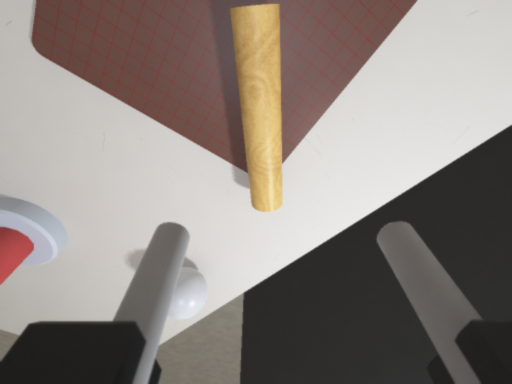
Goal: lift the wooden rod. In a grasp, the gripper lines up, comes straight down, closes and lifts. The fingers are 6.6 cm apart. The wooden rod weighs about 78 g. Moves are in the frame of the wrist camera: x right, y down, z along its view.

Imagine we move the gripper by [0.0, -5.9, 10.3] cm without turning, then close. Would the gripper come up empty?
Yes.

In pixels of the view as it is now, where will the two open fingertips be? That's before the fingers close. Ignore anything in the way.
[225, 134] and [310, 134]

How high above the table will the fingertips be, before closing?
3.5 cm

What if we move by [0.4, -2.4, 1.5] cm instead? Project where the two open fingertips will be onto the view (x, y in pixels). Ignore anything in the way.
[208, 169] and [367, 169]

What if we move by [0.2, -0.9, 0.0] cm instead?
[196, 206] and [381, 206]

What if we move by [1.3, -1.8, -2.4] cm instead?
[214, 176] and [470, 175]
